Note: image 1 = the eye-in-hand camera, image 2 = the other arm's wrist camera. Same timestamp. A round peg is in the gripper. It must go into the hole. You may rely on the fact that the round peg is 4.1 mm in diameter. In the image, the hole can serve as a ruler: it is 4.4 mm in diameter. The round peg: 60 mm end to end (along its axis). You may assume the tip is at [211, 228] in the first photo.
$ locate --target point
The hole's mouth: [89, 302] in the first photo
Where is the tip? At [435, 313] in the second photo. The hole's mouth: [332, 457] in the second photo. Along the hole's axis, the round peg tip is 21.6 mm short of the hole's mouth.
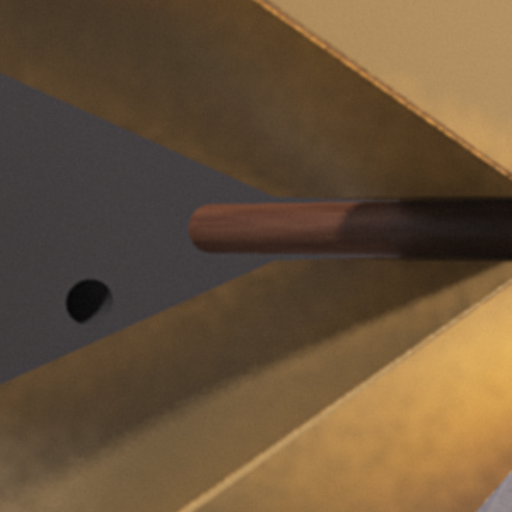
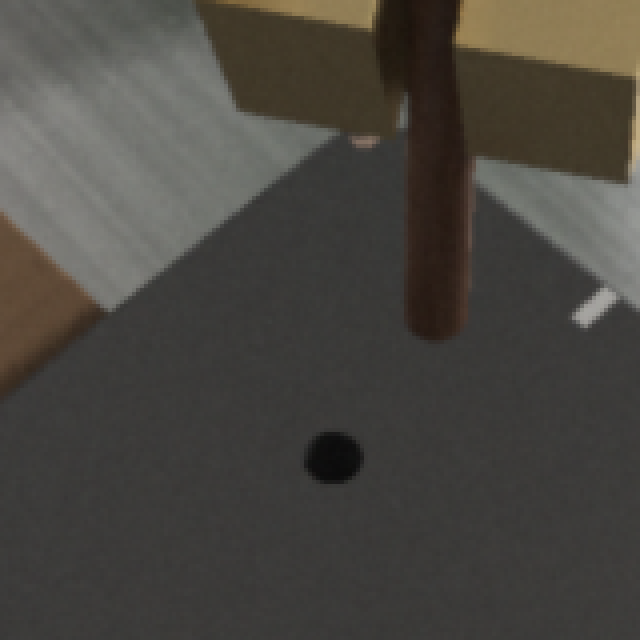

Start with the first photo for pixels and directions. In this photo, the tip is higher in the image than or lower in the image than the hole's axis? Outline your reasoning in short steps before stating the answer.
Tip at [211, 228], hole at [89, 302]
Gap along the axis ≈ 21.6 mm
Pushed straight in, it lands at [92, 228]
Its miss has a component of 73.3 px toward the top of the picture
Scale that way ≈ 10.6 px/mm
Offset = 73.3 / 10.6 = 6.9 mm
Final answer: Higher
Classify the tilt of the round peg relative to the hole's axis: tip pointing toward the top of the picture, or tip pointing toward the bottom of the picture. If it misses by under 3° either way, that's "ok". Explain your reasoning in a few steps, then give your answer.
Tip at [211, 228]
30 mm back along its center line: [451, 228]
If it were straight, that would be at [429, 228]
The difference has a component of 1.1 px toward the top of the picture
At about 13.84 px/mm, that's 1.1 / 13.84 = 0.1 mm
Its back end leans asin(0.1 / 30) = 0° that way
Final answer: ok
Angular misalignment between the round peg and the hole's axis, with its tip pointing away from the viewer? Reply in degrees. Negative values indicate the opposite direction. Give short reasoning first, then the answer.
If it were straight, the round peg would be seen about 29° from end-on
It's seen about 32° from end-on
Its back end leans 32 - 29 = 3° away from the viewer, so its tip points toward the viewer
Final answer: -3
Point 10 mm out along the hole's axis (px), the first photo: [141, 305]
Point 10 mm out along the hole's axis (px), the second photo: [332, 384]
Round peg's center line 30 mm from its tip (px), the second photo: [443, 42]
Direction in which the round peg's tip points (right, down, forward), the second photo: [0.03, 0.57, 0.82]
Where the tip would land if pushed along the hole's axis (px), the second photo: [426, 480]
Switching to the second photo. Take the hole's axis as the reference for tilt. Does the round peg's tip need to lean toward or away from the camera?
It needs to lean toward the camera.
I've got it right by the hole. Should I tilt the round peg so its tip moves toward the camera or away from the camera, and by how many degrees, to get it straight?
Tip toward the camera, 4°
